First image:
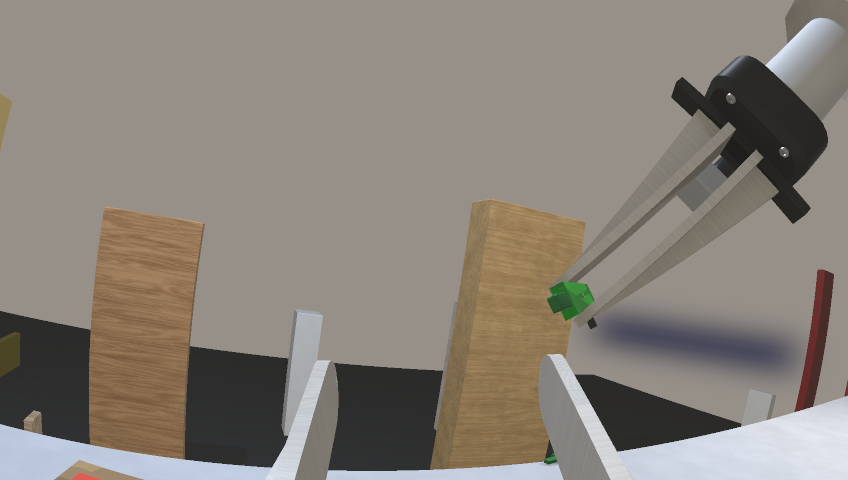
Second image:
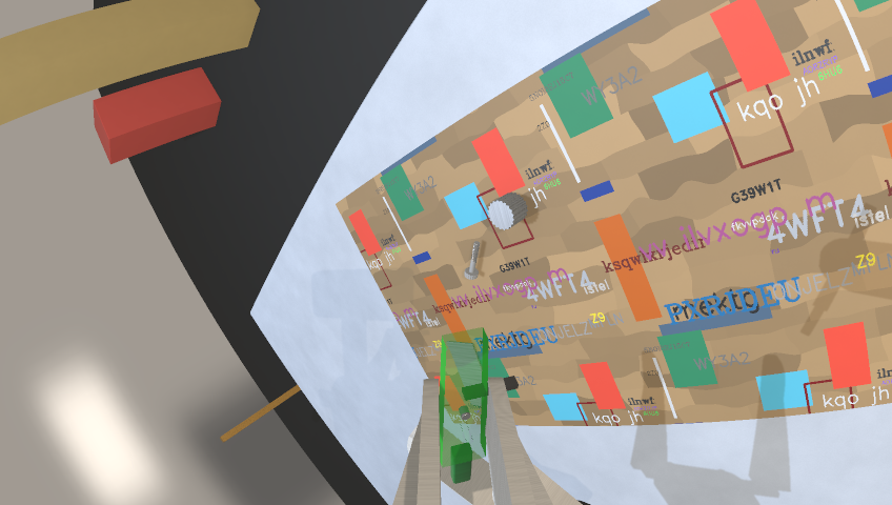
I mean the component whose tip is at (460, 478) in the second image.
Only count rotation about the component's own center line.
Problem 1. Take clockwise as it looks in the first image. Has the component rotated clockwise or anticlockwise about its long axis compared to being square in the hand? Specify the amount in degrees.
Clockwise, 14°
